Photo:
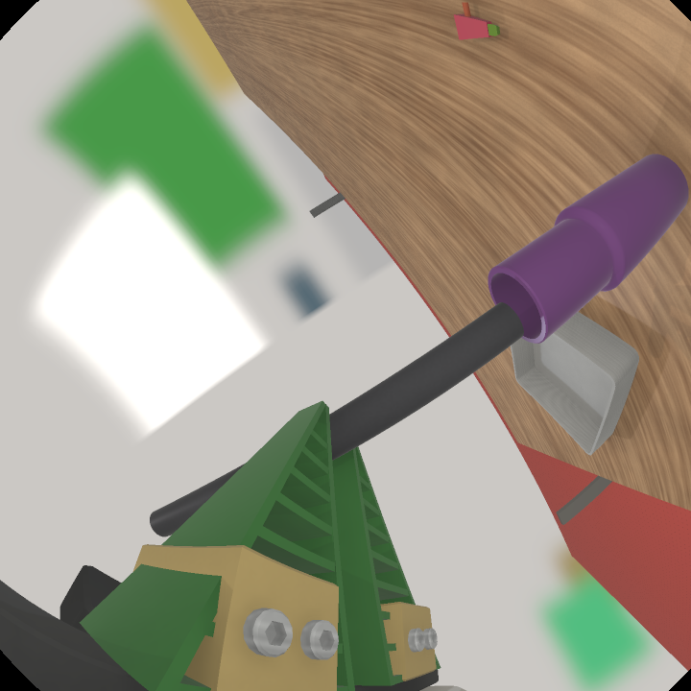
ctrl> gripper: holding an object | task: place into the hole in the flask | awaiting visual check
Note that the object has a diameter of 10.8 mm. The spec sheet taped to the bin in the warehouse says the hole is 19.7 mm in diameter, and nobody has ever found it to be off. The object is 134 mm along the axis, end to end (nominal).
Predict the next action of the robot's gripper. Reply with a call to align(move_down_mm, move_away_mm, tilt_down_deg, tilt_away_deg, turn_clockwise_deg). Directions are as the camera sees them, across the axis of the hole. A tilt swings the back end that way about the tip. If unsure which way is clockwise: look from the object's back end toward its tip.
align(-2.0, -1.7, 0, 0, 0)
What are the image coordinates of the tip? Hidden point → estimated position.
(510, 320)
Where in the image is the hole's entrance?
(515, 306)
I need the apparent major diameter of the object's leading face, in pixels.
41 px
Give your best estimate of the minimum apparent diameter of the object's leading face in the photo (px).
16 px
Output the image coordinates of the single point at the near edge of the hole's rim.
(529, 294)
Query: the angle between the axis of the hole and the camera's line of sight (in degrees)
63.0°
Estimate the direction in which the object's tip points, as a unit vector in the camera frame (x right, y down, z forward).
[0.84, -0.54, -0.07]
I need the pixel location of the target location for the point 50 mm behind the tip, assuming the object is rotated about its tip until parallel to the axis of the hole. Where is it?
(348, 427)
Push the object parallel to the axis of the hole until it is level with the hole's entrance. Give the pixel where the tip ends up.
(517, 314)
